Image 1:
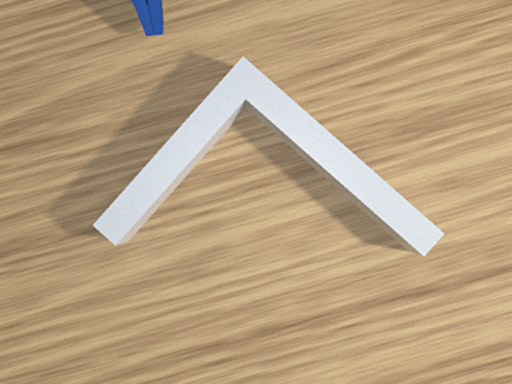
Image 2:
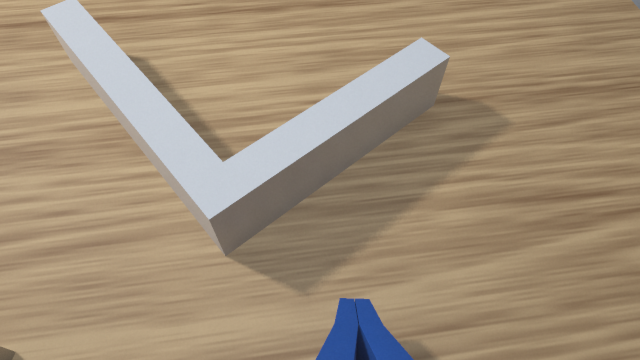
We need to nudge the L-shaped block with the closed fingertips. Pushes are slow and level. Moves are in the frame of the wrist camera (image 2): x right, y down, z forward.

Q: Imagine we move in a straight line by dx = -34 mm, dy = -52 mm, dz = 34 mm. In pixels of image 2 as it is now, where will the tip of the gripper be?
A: [259, 153]

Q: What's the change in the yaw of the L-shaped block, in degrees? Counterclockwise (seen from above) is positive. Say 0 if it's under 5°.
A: 0
